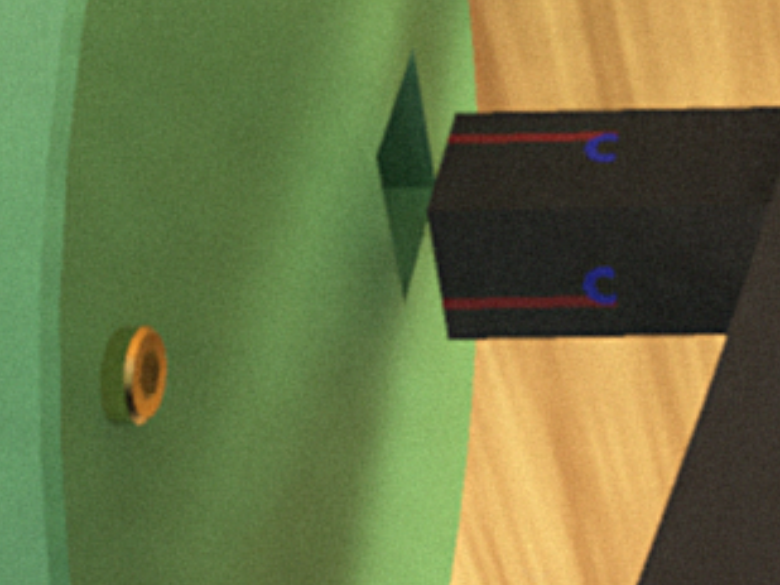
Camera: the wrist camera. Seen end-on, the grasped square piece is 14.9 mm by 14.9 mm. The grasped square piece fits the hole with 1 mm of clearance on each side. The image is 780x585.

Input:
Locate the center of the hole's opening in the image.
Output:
(408,173)
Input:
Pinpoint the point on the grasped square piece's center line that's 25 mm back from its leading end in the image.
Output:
(721,219)
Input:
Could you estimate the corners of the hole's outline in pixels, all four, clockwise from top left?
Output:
(413,46), (437,187), (404,304), (375,156)
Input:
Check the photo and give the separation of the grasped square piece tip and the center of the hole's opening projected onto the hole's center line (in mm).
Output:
4.0 mm
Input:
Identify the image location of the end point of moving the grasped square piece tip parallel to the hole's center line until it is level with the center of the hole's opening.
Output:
(408,225)
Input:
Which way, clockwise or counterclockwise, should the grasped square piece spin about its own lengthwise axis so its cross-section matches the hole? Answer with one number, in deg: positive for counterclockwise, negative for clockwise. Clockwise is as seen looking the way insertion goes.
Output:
1
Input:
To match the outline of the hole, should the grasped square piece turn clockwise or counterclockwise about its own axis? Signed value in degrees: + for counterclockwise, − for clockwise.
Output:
1
